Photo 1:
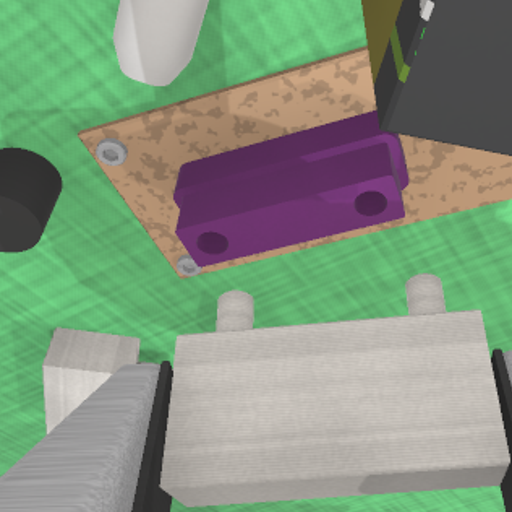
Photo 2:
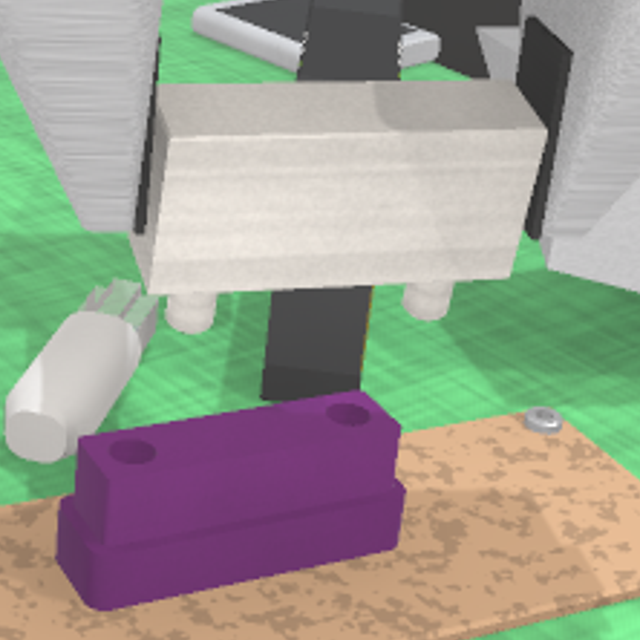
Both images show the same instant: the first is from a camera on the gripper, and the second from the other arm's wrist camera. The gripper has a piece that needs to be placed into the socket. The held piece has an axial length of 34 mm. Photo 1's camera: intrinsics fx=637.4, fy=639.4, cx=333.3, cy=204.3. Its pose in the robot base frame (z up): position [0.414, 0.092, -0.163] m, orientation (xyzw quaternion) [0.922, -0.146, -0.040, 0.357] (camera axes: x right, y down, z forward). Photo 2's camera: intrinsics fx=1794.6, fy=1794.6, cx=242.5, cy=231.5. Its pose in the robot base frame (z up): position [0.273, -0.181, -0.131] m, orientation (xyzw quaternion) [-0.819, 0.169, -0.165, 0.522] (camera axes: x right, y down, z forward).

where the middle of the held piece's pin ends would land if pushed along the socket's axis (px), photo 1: [326, 220]
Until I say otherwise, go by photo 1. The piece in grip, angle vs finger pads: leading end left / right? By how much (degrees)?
0°
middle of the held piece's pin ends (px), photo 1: [328, 289]
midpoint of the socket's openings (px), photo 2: [243, 432]
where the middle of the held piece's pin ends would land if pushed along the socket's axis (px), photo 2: [294, 429]
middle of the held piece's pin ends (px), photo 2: [308, 315]
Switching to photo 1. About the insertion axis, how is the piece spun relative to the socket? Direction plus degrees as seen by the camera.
CW 11°
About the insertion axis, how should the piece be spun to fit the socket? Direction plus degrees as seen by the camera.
CCW 11°
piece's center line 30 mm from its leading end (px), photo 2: [345, 130]
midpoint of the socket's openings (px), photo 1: [289, 224]
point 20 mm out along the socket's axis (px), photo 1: [287, 301]
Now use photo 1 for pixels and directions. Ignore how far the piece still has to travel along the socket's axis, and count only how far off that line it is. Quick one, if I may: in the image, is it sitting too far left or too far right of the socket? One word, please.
right
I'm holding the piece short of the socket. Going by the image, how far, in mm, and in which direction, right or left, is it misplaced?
7.5 mm, right
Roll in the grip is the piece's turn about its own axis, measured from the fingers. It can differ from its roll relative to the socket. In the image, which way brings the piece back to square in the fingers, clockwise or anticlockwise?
clockwise
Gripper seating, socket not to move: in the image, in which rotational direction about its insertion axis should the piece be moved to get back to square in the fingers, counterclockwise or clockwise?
Clockwise
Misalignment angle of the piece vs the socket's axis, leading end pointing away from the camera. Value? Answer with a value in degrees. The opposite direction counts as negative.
-11
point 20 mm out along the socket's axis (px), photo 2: [257, 304]
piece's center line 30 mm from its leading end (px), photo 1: [335, 462]
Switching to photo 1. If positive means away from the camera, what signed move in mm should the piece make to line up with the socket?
+1.0 mm
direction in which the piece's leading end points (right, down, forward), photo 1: [-0.04, -0.80, 0.60]
